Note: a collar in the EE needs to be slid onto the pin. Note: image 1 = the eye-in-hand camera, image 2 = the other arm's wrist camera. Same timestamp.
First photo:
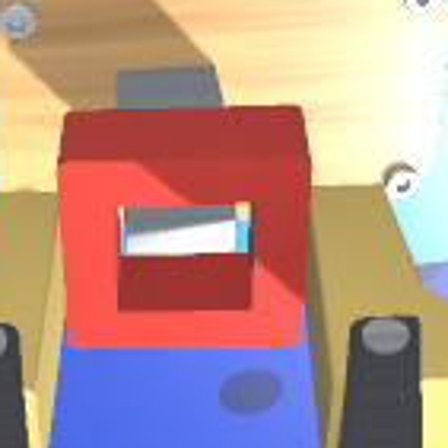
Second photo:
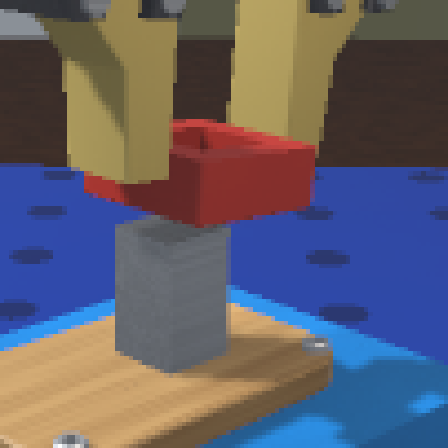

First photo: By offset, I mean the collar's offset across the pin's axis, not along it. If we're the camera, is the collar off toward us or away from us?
toward us

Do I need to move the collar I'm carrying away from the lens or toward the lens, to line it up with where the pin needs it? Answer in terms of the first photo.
I need to move it away from the lens.

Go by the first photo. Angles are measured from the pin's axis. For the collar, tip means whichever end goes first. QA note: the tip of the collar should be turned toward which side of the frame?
Left

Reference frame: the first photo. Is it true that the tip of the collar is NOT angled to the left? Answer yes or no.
yes
